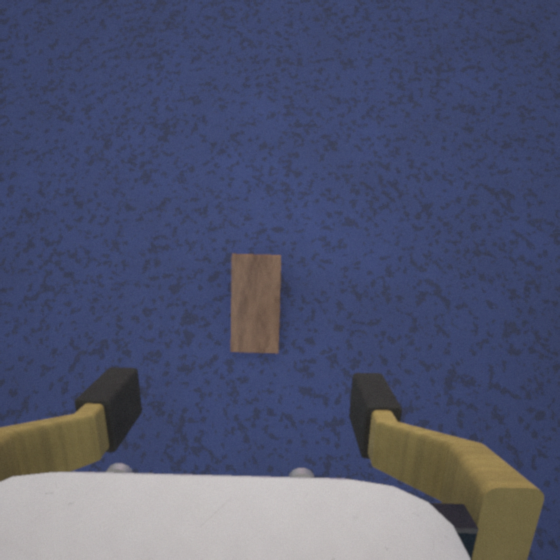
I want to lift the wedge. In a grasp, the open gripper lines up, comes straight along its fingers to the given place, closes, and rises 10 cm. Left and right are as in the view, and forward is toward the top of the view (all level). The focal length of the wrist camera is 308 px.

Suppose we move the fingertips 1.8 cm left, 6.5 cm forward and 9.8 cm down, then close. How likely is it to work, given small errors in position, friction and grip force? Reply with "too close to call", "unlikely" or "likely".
likely
